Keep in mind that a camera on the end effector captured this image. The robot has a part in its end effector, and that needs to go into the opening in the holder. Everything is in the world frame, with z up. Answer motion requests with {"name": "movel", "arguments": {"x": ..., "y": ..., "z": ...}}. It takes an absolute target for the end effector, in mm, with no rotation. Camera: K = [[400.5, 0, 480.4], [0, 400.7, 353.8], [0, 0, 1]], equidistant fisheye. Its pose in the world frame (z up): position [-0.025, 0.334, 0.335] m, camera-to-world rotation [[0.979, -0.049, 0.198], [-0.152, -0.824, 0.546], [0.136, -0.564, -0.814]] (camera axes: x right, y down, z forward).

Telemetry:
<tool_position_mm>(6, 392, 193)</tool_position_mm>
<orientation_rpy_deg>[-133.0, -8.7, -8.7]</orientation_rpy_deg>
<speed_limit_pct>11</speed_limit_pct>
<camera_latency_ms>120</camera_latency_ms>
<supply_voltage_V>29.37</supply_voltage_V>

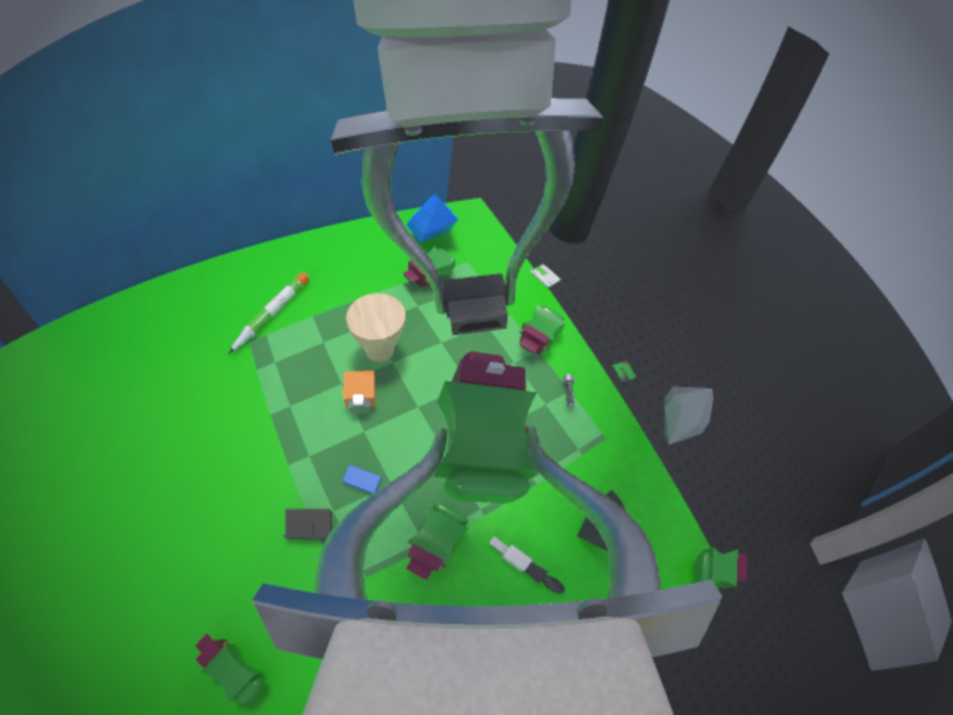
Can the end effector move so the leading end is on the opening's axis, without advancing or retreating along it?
{"name": "movel", "arguments": {"x": 7, "y": 392, "z": 189}}

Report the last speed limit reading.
11%

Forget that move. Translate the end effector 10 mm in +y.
{"name": "movel", "arguments": {"x": 6, "y": 402, "z": 193}}
